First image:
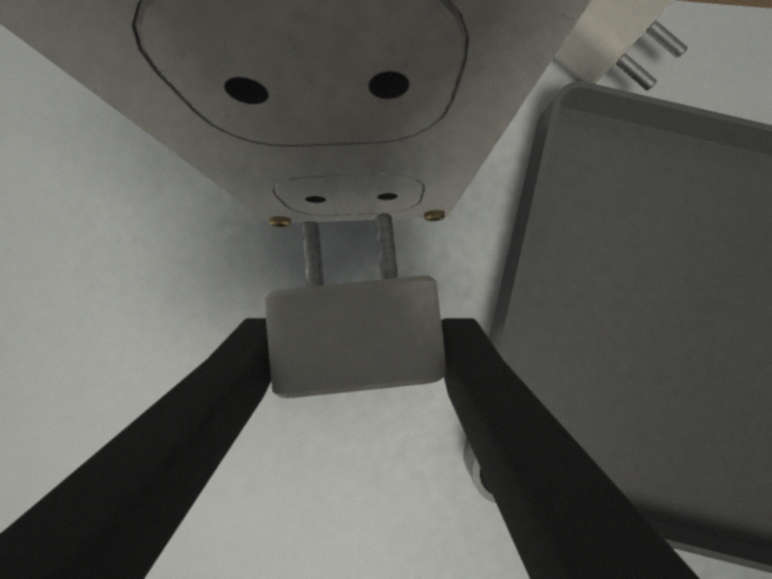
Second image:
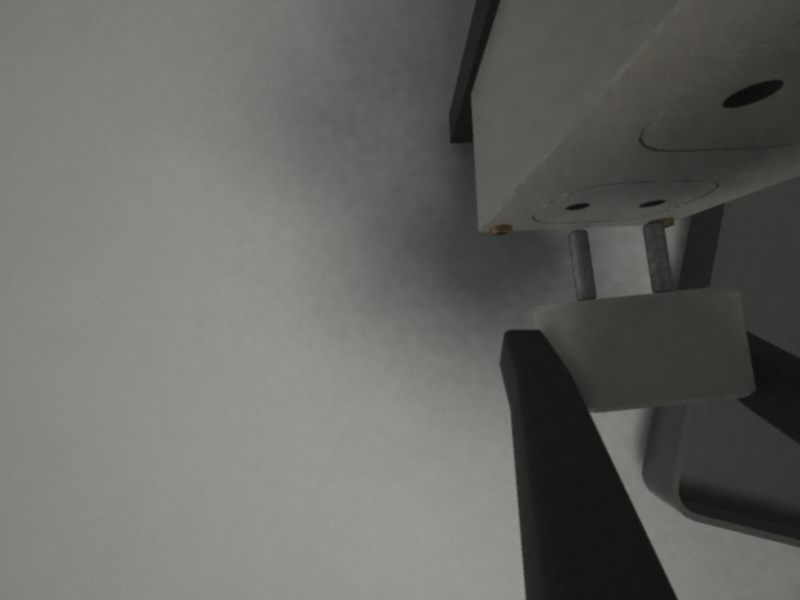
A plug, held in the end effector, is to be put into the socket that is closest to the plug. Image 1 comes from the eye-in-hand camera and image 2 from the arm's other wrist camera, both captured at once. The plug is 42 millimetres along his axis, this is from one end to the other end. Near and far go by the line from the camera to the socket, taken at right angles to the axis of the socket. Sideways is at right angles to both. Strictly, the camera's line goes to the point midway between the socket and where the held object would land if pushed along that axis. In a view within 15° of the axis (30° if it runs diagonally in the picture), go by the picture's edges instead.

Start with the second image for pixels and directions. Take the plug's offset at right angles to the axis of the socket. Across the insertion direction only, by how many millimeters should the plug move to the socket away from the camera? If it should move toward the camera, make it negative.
+1.9 mm
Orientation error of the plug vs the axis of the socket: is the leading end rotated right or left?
Left
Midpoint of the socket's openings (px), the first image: (351, 198)
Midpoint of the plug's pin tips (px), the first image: (346, 219)
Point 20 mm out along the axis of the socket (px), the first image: (354, 273)
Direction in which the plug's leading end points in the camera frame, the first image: [-0.10, -0.99, 0.06]
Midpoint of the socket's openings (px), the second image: (614, 205)
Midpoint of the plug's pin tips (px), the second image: (615, 227)
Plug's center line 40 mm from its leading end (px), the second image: (638, 388)
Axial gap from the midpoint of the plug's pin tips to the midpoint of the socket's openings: 0.60 cm
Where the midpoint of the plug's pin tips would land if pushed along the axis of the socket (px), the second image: (613, 203)
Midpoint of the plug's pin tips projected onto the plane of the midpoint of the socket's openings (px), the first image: (346, 196)
